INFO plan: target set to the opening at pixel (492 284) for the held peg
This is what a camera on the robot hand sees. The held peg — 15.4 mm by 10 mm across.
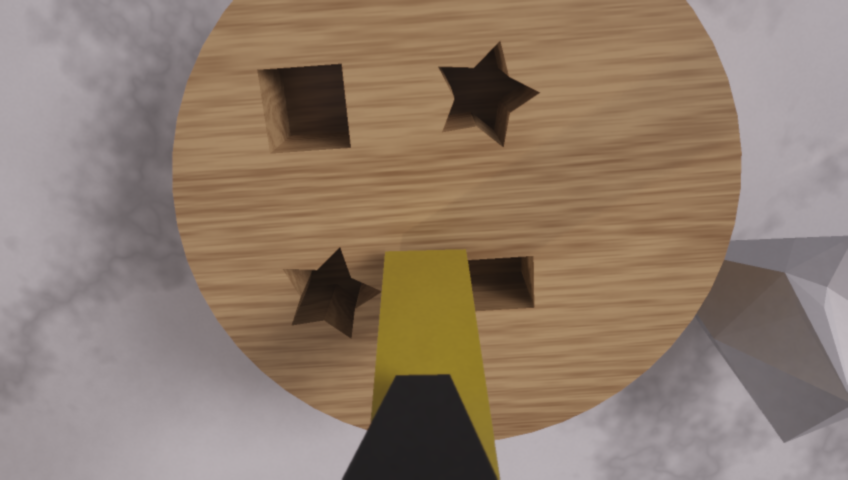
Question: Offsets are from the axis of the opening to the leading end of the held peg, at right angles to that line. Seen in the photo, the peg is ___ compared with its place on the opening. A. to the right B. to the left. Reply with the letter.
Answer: B
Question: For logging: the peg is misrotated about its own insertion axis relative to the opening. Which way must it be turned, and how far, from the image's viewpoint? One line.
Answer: counterclockwise 2.7 degrees
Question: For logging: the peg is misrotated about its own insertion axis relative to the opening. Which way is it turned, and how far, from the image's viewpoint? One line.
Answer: clockwise 2.7 degrees
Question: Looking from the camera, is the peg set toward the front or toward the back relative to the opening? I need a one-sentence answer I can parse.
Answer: It is set toward the front.
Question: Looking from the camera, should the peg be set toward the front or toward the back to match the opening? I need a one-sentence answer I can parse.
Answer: It should be set toward the back.
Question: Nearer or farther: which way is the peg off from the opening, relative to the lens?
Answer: Nearer
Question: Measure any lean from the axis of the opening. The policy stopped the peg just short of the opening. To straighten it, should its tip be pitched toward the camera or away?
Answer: Its tip should be pitched away from the camera.
